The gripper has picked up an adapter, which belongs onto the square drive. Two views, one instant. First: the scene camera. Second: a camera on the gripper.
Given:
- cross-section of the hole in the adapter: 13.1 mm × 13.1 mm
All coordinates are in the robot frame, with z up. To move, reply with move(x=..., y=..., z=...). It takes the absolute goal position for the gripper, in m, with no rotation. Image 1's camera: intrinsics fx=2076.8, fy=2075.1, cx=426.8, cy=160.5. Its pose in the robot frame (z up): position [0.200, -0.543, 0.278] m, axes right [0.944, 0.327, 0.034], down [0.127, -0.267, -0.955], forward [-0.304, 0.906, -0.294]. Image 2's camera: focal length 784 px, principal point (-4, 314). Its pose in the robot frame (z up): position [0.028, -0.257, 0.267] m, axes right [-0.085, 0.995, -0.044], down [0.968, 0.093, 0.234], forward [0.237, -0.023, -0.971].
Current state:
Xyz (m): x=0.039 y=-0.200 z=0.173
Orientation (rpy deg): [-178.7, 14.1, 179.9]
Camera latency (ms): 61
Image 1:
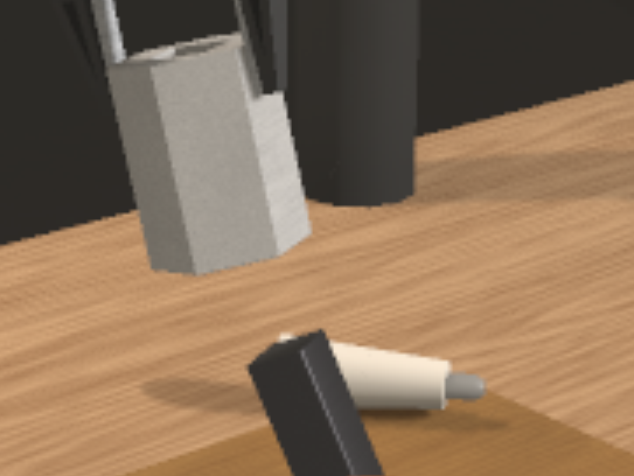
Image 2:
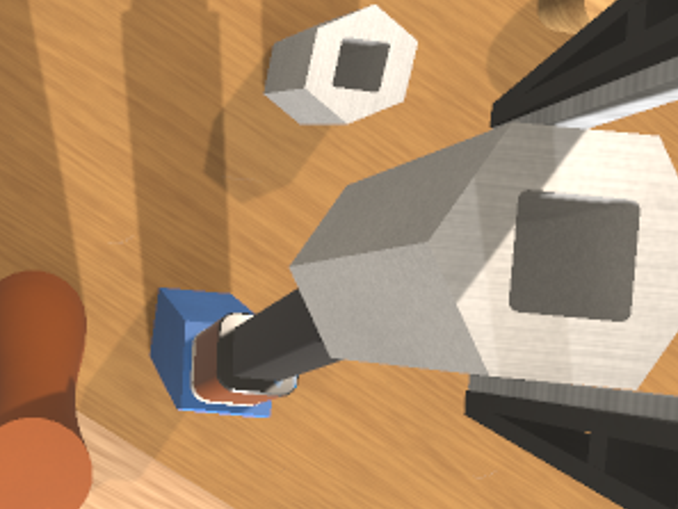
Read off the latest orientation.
[-178.7, 14.1, 179.9]
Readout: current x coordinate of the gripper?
0.039 m
